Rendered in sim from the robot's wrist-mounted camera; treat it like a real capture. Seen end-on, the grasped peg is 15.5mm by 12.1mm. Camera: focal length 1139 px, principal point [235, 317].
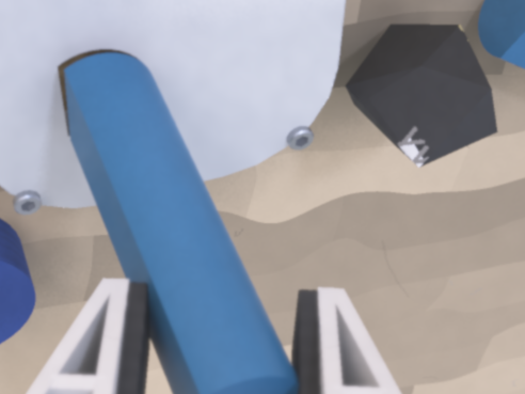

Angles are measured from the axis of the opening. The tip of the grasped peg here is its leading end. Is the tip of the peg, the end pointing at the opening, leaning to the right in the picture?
No
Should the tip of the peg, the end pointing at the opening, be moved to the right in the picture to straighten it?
Yes
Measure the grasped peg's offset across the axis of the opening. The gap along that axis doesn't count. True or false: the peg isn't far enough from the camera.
True
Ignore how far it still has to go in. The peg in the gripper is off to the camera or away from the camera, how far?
To the camera, 2 mm.
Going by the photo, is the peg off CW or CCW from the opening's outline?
It's off 3° CW.
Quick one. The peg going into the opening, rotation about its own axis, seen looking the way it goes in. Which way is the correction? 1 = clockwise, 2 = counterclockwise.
2
